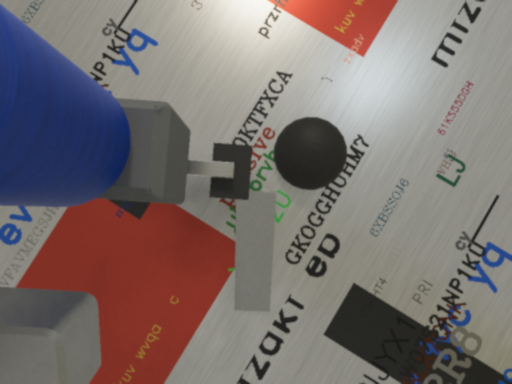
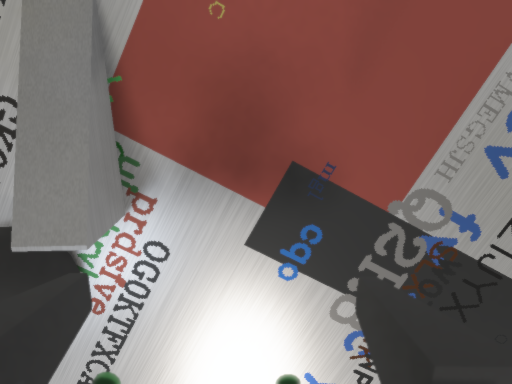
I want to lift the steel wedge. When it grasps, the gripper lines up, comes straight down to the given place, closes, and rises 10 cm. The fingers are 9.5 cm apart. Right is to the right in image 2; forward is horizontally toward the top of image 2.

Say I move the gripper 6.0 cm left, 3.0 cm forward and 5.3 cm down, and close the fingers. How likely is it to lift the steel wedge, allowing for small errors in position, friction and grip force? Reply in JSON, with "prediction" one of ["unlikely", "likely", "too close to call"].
{"prediction": "likely"}

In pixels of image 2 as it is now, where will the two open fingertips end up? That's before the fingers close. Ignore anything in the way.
[8, 175] and [206, 177]

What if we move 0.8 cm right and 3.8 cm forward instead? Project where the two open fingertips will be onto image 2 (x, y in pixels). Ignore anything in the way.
[99, 187] and [391, 191]

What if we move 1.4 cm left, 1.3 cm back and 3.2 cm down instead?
[96, 276] and [303, 278]

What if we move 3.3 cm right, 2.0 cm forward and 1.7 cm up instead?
[167, 263] and [492, 267]

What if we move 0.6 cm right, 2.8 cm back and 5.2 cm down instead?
[155, 282] and [334, 284]
